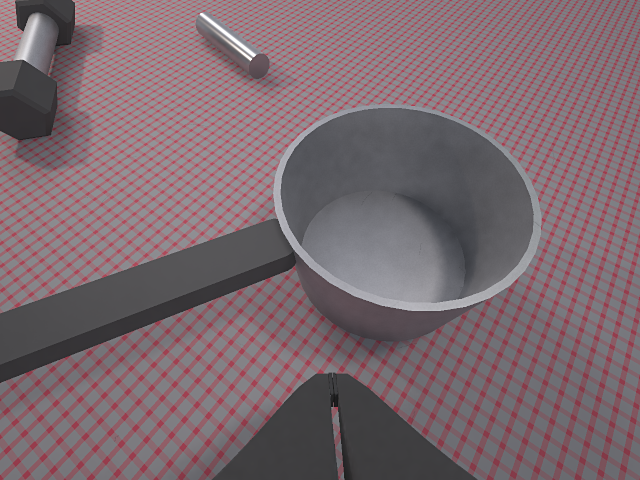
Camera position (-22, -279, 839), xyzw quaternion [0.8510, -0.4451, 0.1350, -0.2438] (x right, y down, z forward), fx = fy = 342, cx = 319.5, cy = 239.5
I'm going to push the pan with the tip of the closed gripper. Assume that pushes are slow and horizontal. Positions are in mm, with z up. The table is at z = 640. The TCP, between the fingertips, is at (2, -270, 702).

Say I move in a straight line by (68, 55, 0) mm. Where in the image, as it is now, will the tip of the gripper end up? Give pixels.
(316, 197)

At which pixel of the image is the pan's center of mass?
(375, 237)

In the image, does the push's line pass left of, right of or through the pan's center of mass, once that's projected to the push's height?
Left of it

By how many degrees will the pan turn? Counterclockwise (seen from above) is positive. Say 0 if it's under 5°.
-27
